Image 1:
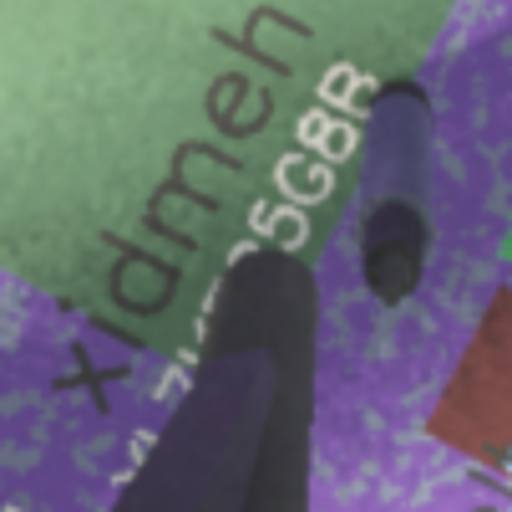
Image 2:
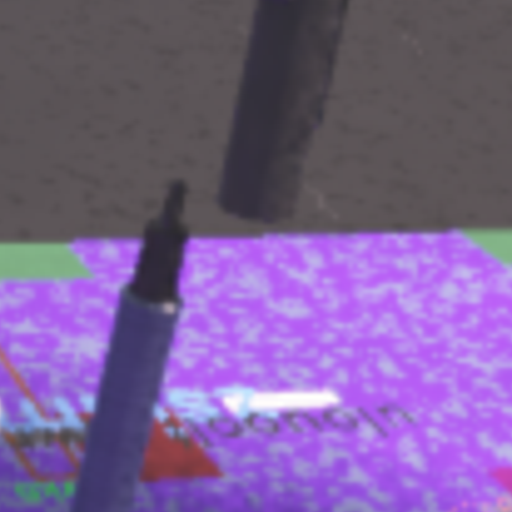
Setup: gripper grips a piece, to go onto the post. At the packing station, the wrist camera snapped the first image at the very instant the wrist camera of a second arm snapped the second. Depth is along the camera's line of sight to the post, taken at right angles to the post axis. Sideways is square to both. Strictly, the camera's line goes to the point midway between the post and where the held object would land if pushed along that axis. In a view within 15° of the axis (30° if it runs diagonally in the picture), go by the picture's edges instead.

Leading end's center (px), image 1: [266, 301]
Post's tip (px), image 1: [391, 296]
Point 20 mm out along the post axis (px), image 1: [387, 387]
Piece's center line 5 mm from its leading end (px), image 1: [263, 321]
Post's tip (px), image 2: [179, 181]
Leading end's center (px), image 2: [255, 207]
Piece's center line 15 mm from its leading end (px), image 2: [277, 104]
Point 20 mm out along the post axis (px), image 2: [211, 48]
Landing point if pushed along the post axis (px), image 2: [253, 215]
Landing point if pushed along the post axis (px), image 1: [267, 296]
